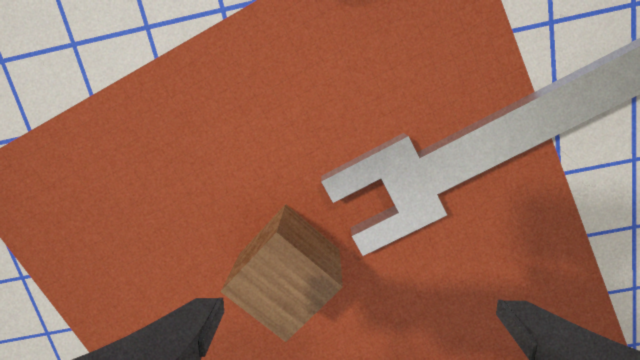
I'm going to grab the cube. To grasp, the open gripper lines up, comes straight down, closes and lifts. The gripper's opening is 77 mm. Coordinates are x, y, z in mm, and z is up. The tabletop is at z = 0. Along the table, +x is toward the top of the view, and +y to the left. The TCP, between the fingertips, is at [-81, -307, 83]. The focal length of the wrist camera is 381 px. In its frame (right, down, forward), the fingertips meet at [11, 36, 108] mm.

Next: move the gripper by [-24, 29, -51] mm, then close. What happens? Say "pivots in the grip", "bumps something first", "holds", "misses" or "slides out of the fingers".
holds

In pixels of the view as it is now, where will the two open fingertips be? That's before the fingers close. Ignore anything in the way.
[191, 284] and [370, 285]

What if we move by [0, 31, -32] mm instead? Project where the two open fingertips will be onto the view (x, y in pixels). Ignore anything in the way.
[162, 254] and [372, 255]
